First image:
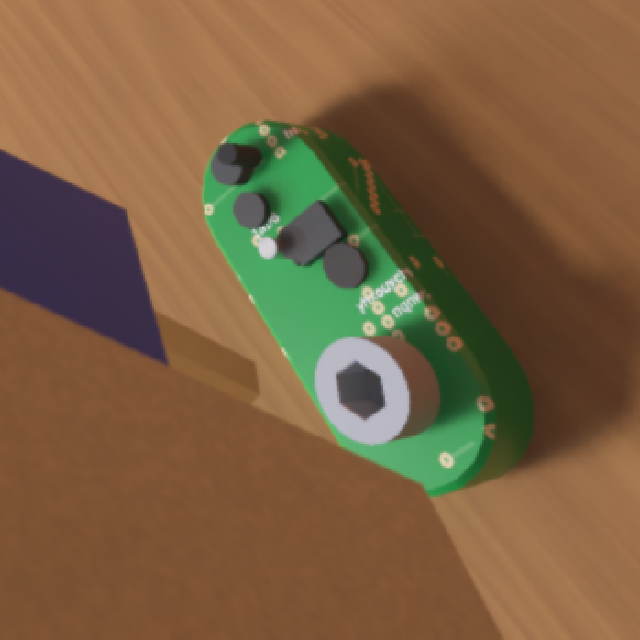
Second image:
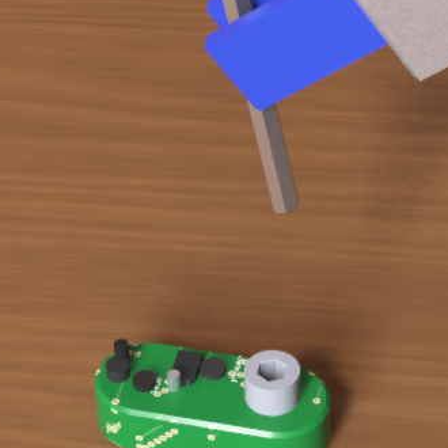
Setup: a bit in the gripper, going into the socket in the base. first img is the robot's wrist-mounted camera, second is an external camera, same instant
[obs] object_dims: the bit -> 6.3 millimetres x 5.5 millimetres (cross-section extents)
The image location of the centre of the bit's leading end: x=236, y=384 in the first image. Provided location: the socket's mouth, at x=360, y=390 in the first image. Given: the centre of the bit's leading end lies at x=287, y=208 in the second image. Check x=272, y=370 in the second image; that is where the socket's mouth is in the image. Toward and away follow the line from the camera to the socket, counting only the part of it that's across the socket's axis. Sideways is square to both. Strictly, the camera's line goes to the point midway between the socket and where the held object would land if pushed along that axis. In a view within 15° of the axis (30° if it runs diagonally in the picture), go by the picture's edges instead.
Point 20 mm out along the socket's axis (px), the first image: x=277, y=401
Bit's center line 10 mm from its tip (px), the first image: x=179, y=356
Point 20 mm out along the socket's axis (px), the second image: x=271, y=307
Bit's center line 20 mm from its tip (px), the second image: x=267, y=126
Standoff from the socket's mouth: 41 mm
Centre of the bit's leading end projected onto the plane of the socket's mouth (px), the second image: x=288, y=342
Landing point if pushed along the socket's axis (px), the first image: x=424, y=363
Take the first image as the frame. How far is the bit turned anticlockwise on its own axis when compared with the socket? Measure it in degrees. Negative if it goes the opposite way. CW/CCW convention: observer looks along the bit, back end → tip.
12.4
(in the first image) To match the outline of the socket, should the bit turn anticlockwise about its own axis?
No
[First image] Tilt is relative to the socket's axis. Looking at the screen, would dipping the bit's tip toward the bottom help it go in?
No
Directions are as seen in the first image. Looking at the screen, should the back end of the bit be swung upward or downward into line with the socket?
downward
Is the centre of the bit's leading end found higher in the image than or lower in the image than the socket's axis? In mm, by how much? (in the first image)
2 mm higher
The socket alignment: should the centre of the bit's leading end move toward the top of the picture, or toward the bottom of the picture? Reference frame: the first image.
Down
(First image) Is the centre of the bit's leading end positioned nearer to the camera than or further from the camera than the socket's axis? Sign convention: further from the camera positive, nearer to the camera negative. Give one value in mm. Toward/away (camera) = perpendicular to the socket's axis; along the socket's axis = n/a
-10
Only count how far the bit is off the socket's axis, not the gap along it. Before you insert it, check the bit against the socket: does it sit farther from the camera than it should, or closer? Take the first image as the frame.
Closer
